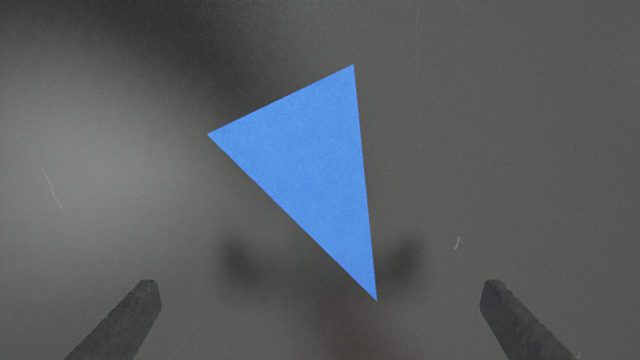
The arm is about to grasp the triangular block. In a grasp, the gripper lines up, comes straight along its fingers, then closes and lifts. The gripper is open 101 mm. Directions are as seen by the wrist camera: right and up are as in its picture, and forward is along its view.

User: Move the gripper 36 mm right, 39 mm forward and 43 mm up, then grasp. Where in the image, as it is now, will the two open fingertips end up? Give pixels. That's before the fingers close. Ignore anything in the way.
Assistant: (285, 163) and (524, 163)

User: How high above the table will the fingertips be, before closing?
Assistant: 5 mm

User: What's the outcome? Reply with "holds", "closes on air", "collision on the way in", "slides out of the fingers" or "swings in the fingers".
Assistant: collision on the way in

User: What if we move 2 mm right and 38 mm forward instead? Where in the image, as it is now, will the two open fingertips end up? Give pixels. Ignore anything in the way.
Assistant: (206, 264) and (446, 264)

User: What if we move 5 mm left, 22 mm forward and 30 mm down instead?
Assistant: (171, 354) and (440, 354)

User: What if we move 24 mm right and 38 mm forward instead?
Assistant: (257, 265) and (498, 265)

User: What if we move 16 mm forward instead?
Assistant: (179, 279) and (461, 280)

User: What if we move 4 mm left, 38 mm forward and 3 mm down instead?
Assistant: (190, 272) and (431, 272)

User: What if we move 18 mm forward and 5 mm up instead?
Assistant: (182, 265) and (459, 265)

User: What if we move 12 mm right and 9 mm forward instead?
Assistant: (206, 285) and (504, 285)
